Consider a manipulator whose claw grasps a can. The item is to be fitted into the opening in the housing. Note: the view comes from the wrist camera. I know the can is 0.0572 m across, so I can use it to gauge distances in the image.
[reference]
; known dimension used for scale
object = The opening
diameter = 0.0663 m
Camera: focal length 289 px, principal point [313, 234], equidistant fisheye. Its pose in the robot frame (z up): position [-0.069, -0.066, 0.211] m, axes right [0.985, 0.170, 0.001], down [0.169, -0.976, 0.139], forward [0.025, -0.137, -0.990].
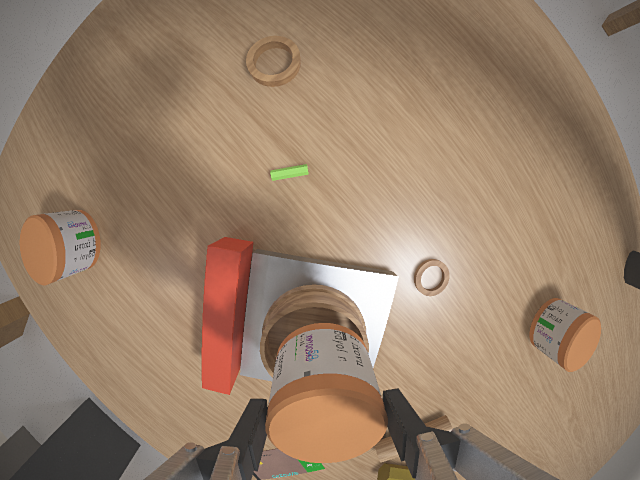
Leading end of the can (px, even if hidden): [322, 359]
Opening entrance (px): [314, 352]
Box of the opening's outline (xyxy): [264, 307, 364, 391]
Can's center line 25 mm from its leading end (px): [324, 385]
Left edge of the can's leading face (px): [280, 360]
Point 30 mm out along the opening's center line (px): [314, 379]
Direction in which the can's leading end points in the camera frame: [-0.01, -0.21, 0.98]
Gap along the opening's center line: 9.4 mm
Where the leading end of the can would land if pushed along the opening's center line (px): [321, 352]
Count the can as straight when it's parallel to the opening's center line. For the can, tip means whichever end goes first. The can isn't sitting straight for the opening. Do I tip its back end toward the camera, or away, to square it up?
Toward
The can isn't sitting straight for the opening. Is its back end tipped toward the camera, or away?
Away
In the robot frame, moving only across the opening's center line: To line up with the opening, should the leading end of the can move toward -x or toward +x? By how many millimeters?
4.9 mm -x
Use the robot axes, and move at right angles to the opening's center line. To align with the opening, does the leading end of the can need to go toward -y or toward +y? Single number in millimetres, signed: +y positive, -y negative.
-1.1
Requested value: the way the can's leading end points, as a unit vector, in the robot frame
[-0.02, 0.07, -1.00]
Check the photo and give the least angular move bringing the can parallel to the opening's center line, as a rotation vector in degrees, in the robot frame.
[-4, -1, 0]
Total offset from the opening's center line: 5.0 mm
